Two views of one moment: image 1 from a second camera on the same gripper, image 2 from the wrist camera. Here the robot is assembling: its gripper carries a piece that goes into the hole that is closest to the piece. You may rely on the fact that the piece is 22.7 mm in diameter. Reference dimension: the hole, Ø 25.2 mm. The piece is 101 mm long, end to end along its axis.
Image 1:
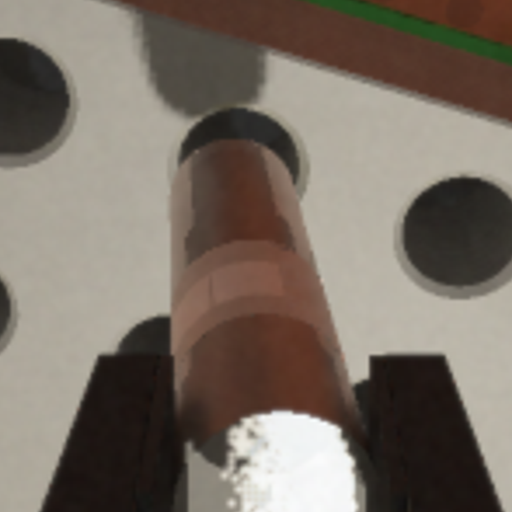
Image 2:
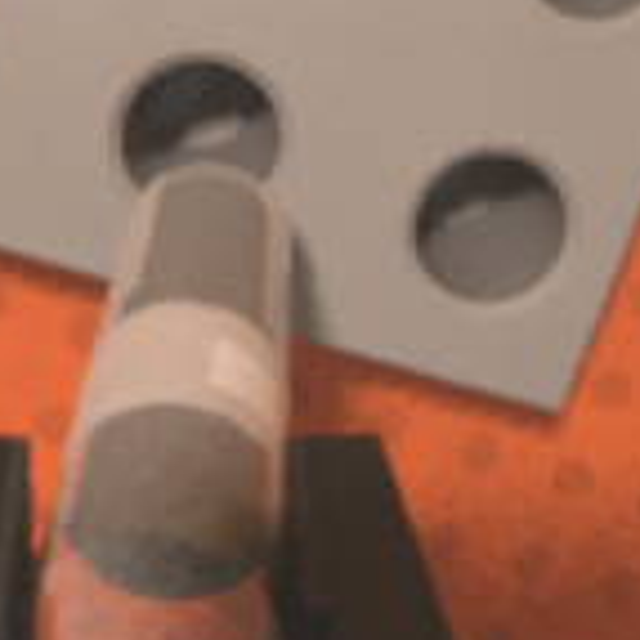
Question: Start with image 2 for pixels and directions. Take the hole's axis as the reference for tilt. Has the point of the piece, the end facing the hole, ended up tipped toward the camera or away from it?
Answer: Toward the camera
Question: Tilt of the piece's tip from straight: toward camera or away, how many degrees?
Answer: Toward, 2.4°
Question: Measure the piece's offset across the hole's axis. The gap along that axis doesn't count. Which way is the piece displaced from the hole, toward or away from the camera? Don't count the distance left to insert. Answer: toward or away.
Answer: away
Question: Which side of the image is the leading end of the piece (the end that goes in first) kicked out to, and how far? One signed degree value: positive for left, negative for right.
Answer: -4.7°
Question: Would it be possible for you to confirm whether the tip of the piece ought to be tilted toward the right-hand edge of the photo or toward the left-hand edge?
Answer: It ought to be tilted toward the left-hand edge.
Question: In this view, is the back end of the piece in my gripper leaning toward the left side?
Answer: Yes
